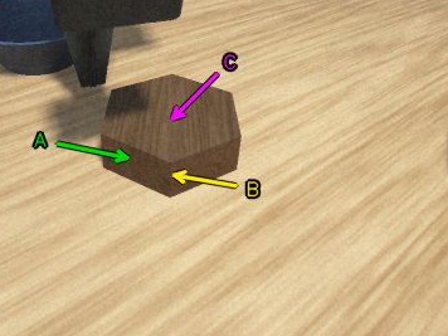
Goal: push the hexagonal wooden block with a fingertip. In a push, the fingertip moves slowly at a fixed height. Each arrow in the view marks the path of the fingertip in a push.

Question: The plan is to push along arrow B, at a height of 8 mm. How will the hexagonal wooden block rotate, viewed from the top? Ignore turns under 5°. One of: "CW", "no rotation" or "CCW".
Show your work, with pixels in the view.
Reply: The push goes from [235, 185] to [174, 175].
In the view, it goes mostly left.
The center of mass is at [171, 127]. Projected to the push's height, it's at [171, 133].
The push's line passes below the center of mass.
Pushing left, below the center of mass, turns it clockwise.
Answer: CW
